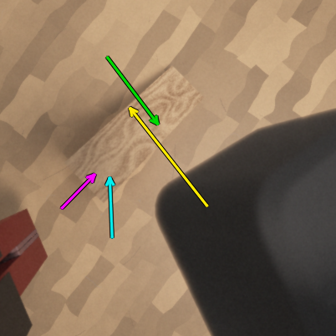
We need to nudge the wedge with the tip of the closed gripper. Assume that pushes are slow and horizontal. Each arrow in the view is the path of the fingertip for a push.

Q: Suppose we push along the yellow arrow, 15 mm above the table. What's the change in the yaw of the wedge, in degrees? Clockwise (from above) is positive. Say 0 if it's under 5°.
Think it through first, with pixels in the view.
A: The push goes from [206, 205] to [130, 108].
In the view, it goes mostly up.
The center of mass is at [125, 142].
The push's line passes right of the center of mass.
Pushing up, right of the center of mass, turns it counterclockwise.
Answer: -52
